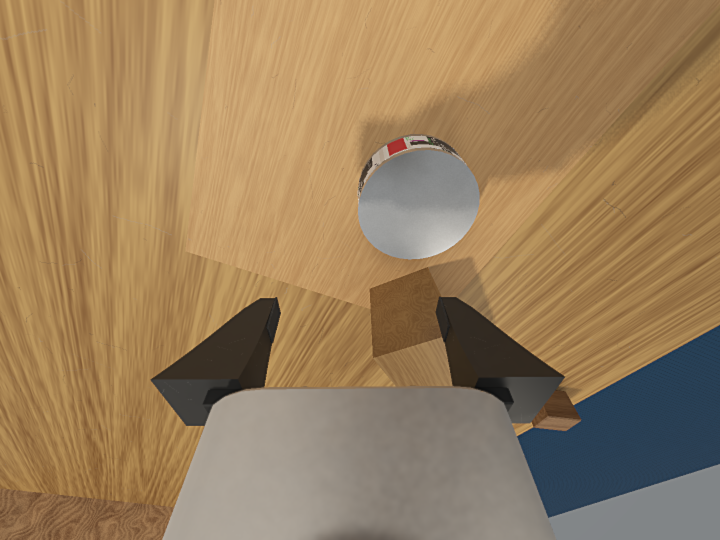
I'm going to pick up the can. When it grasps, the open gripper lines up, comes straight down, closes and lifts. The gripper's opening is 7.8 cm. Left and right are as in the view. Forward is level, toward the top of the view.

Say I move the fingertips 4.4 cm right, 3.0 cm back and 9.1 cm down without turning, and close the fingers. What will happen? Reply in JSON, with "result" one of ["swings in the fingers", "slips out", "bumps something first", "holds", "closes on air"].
{"result": "slips out"}

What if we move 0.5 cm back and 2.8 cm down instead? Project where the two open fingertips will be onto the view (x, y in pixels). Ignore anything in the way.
[290, 276] and [426, 275]

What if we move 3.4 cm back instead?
[289, 347] and [427, 346]
